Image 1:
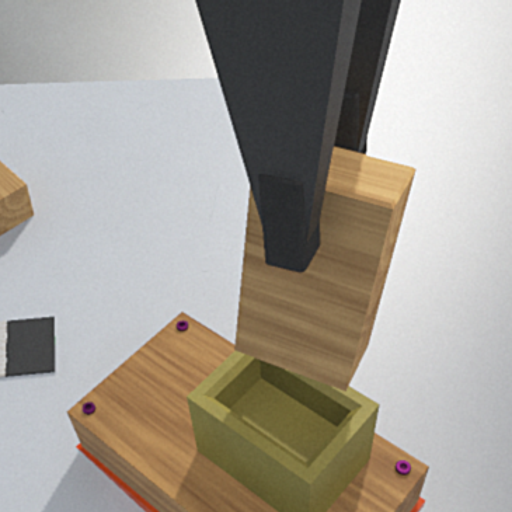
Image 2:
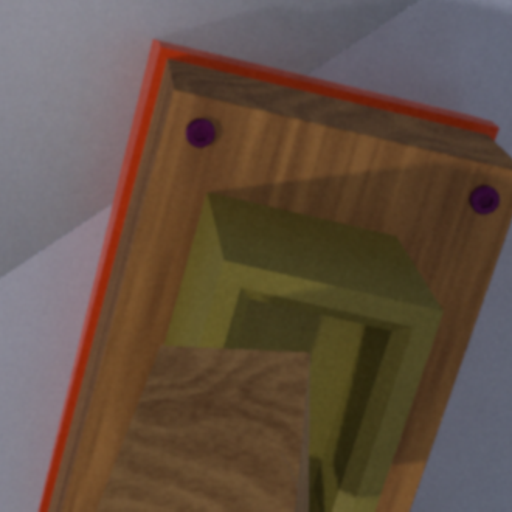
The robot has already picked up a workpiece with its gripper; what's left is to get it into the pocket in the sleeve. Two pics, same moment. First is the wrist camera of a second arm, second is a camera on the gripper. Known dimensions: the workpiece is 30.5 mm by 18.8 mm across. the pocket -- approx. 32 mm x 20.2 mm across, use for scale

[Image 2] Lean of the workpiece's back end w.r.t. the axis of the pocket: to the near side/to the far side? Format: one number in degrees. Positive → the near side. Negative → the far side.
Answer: +5

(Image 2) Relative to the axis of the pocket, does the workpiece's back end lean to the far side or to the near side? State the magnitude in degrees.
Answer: Near side, 5 degrees

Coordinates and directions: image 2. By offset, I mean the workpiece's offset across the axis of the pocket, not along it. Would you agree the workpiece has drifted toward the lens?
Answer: Yes

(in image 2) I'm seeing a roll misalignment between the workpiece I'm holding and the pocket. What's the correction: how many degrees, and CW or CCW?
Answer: 15° CW

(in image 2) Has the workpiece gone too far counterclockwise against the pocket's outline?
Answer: Yes

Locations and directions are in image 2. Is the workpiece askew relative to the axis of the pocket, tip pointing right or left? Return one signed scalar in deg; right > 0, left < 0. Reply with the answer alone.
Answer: +10
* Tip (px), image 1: (301, 350)
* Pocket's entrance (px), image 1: (281, 400)
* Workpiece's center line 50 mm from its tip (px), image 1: (332, 180)
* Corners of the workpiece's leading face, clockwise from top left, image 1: (263, 314), (364, 349), (343, 390), (237, 351)
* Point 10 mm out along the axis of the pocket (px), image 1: (280, 378)
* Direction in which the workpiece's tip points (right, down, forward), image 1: [-0.03, 0.74, 0.67]
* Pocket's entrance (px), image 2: (290, 424)
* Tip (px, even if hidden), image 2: (235, 457)
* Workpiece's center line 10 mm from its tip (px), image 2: (228, 495)
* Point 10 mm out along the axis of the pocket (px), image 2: (301, 461)
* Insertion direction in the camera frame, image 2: [0.01, -0.27, 0.96]
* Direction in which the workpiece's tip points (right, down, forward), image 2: [0.20, -0.22, 0.95]
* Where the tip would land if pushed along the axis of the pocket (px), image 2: (226, 411)
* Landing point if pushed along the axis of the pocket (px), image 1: (300, 378)

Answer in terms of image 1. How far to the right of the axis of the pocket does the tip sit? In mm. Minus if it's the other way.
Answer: +5.3

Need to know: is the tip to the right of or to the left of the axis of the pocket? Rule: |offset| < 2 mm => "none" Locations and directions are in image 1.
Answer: Right
